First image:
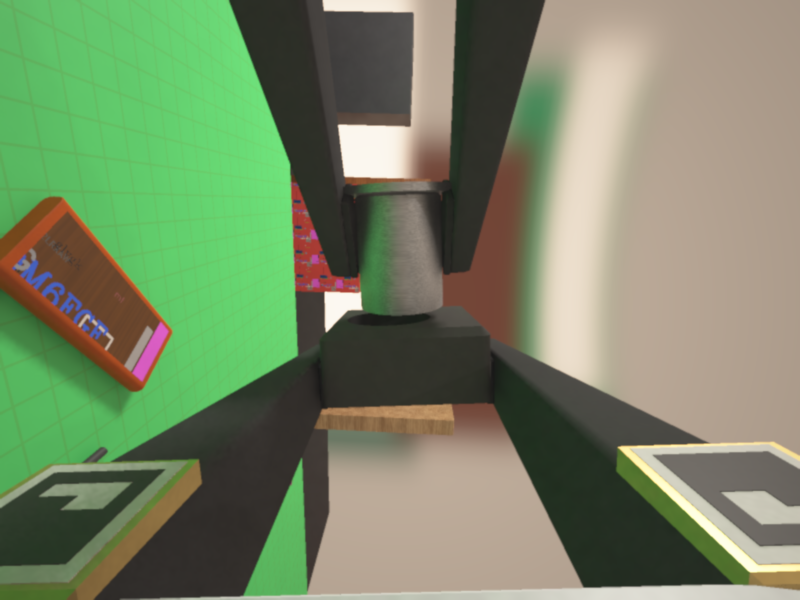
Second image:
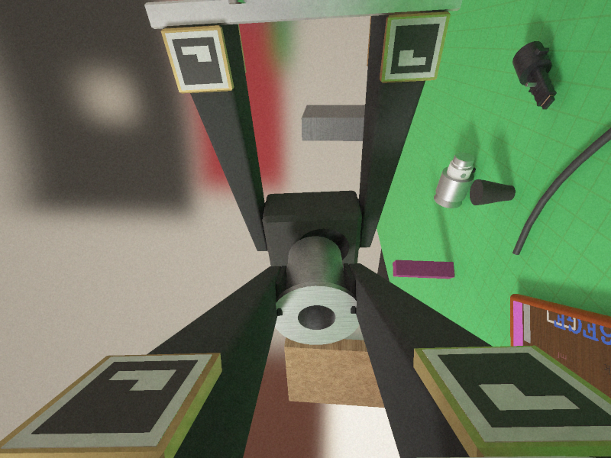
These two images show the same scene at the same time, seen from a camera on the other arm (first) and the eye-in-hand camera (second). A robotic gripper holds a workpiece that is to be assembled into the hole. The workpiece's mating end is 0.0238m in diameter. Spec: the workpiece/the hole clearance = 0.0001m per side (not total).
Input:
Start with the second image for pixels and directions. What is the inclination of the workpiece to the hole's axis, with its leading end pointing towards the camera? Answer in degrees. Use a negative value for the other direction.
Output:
-5

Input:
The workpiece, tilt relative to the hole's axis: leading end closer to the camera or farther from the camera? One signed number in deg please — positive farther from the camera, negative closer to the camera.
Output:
5

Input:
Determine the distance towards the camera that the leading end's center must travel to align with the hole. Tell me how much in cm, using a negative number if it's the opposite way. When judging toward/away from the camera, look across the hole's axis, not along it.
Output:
0.2

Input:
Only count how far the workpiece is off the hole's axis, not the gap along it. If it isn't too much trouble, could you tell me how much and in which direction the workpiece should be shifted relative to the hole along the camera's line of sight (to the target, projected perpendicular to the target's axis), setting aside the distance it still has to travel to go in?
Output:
2 mm toward the camera
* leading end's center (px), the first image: (401, 304)
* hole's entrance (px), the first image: (389, 317)
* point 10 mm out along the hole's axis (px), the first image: (387, 283)
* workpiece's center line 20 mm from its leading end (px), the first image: (399, 235)
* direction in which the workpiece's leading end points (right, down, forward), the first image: [0.04, 0.97, 0.22]
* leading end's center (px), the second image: (314, 257)
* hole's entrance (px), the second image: (322, 248)
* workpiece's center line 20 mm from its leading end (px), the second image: (315, 290)
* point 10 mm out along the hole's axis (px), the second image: (323, 265)
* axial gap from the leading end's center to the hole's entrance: 0.3 cm
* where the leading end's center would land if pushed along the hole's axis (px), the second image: (314, 252)
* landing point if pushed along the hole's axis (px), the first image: (402, 316)

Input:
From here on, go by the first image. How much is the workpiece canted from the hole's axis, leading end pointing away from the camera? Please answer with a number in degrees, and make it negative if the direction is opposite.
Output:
5

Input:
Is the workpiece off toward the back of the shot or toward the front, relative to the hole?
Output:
Toward the back

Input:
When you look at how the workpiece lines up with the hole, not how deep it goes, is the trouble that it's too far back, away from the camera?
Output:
Yes
